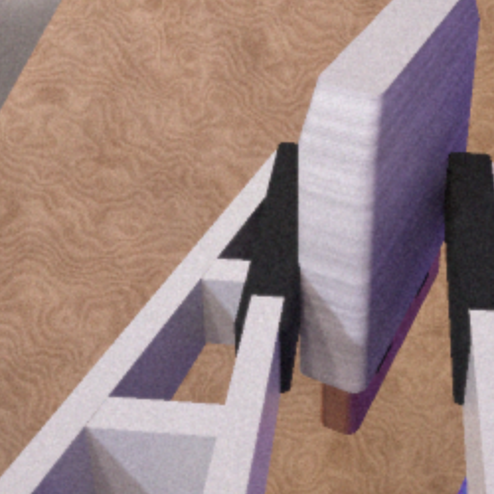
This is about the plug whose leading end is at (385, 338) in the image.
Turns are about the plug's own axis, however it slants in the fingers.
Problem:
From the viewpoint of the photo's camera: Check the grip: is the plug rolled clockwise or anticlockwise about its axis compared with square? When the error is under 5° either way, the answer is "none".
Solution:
clockwise
